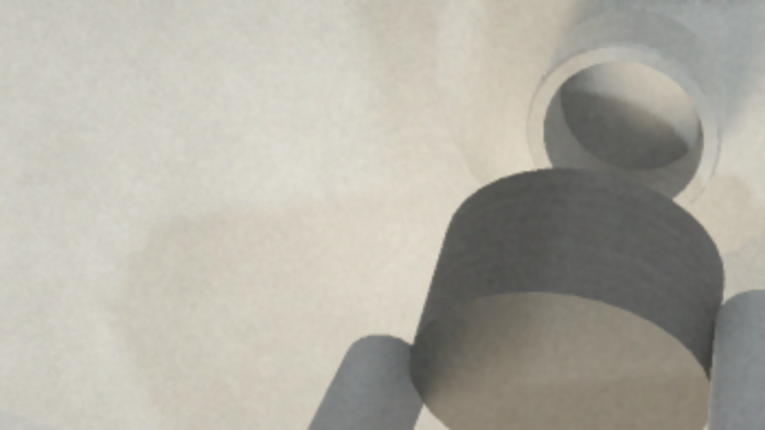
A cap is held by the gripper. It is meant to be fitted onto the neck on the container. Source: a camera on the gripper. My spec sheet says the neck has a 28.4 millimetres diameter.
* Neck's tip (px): (623, 139)
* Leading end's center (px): (585, 268)
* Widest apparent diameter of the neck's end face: 190 px
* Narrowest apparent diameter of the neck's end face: 173 px
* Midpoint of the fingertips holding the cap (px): (572, 342)
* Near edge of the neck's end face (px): (650, 52)
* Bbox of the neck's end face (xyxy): [529, 47, 716, 223]
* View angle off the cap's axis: 49°
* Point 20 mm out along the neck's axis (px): (605, 197)
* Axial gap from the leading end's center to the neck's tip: 0.0341 m
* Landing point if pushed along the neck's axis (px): (619, 158)
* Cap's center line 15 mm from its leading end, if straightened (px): (566, 331)
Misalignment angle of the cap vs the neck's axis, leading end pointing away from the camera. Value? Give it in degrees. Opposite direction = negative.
-20
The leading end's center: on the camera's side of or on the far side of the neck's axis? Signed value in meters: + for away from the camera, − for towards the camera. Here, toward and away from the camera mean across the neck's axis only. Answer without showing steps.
0.0032
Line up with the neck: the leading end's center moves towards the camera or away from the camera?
Towards
